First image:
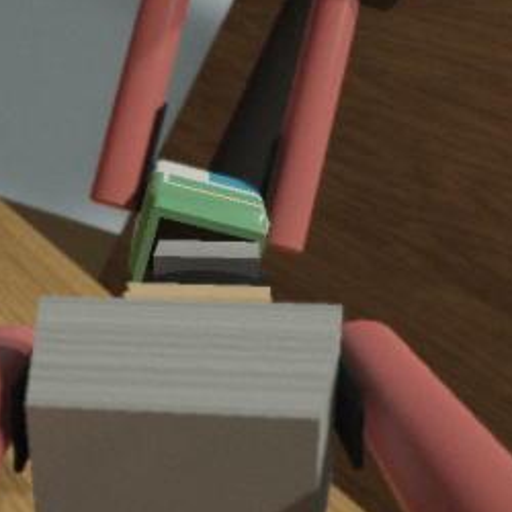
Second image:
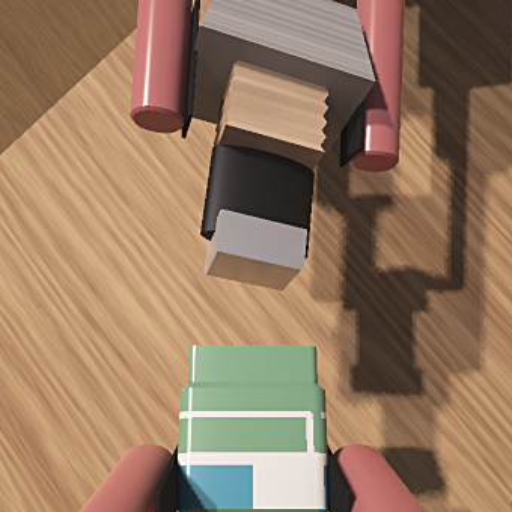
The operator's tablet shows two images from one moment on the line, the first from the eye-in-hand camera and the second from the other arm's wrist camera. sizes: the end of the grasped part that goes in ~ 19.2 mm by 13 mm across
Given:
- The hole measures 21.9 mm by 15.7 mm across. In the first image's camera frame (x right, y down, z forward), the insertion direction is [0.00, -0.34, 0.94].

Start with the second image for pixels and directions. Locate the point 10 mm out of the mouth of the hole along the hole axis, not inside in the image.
(252, 317)
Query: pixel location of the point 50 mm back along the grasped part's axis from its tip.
(273, 83)
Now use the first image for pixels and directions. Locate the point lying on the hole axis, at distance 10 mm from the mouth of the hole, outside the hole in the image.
(199, 279)
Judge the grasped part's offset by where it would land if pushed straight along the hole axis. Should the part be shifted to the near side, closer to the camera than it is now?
No
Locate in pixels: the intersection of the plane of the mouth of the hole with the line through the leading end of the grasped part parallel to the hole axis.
(206, 237)
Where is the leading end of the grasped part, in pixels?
(209, 271)
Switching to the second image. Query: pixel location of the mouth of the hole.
(252, 359)
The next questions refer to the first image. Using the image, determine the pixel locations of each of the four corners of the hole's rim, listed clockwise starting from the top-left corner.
(159, 216), (256, 241), (236, 303), (142, 280)
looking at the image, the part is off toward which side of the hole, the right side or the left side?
the right side
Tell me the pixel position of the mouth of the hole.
(198, 260)
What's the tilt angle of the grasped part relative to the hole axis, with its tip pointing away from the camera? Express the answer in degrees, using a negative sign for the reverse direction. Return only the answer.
2
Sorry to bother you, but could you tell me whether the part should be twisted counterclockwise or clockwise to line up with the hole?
Clockwise
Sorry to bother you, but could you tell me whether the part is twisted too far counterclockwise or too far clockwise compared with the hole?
Counterclockwise
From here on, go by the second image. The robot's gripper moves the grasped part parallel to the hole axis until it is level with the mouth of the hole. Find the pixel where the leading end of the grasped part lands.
(252, 351)
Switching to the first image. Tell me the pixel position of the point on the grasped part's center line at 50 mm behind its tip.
(186, 410)
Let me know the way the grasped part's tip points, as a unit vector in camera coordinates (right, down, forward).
[0.10, -0.30, 0.95]
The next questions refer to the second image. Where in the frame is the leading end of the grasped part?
(252, 272)
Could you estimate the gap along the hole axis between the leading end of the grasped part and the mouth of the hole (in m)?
0.0182 m
